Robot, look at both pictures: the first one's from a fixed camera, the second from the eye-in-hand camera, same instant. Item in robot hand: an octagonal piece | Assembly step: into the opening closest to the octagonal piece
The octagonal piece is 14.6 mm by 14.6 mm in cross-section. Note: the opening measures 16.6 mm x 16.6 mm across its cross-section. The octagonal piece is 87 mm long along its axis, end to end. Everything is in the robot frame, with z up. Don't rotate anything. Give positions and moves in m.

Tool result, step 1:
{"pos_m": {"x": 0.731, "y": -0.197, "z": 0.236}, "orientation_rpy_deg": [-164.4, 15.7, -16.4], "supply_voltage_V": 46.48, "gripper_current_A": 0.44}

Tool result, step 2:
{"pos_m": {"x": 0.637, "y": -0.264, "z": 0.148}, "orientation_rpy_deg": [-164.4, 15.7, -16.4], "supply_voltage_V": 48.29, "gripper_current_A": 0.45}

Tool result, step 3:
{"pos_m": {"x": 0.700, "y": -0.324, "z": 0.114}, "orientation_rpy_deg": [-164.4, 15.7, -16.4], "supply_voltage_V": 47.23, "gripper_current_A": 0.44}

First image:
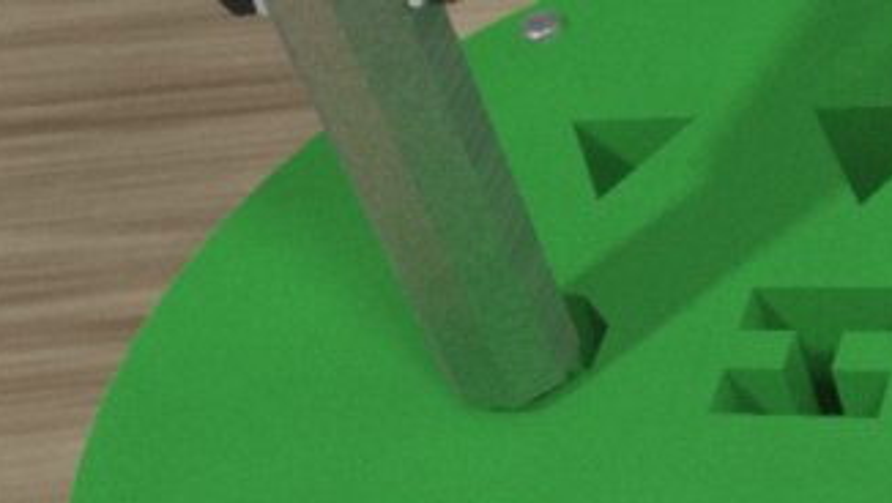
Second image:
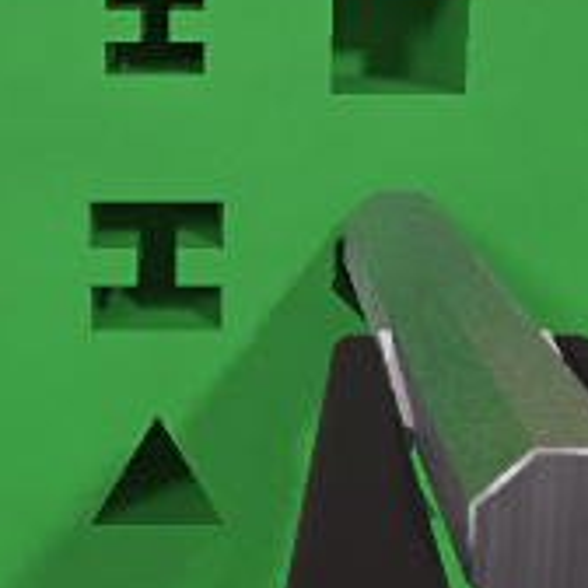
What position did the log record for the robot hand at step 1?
{"x": 0.731, "y": -0.197, "z": 0.236}

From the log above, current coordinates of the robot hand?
{"x": 0.700, "y": -0.324, "z": 0.114}
